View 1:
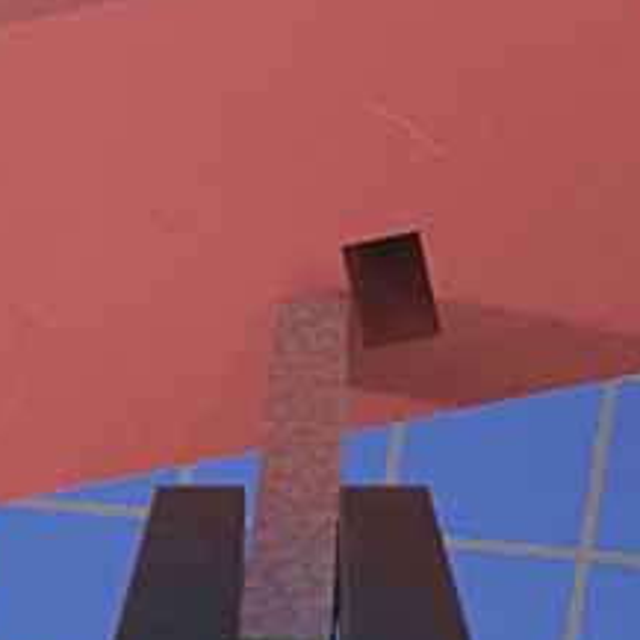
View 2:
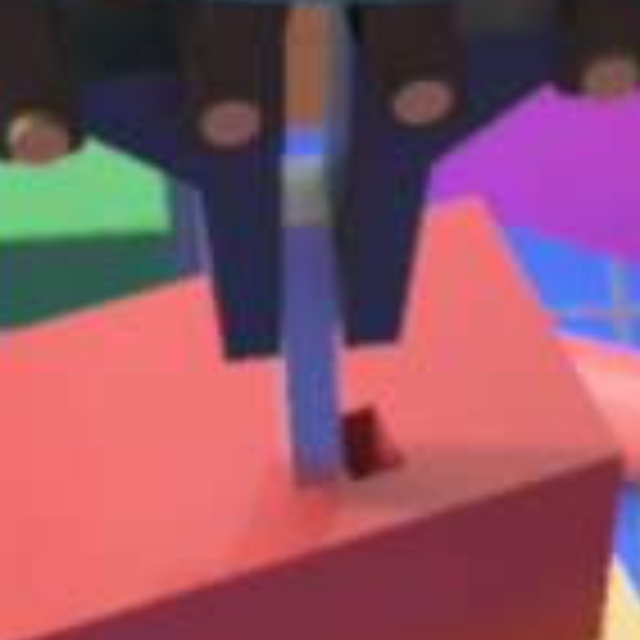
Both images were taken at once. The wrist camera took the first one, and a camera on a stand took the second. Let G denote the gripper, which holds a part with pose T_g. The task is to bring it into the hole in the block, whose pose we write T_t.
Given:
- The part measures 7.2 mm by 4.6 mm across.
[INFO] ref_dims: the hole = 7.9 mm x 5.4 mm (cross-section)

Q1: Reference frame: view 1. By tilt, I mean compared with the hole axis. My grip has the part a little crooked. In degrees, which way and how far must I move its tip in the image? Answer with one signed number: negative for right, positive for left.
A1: 3°
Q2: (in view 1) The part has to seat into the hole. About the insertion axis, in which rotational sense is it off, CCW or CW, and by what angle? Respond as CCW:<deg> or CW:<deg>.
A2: CW:13
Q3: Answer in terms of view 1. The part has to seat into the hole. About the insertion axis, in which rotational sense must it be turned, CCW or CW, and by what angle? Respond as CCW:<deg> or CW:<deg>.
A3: CCW:13
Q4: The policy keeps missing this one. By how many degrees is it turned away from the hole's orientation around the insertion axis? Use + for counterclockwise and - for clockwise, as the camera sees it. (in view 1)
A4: -13°
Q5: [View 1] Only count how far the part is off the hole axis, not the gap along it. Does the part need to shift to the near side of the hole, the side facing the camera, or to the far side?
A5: near
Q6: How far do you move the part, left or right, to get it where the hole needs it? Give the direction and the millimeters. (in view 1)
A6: 5.5 mm right
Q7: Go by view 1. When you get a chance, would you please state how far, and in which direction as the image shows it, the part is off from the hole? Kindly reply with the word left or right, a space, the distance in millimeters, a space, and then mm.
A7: left 5.5 mm
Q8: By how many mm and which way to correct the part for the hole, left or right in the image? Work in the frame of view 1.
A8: 5.5 mm right
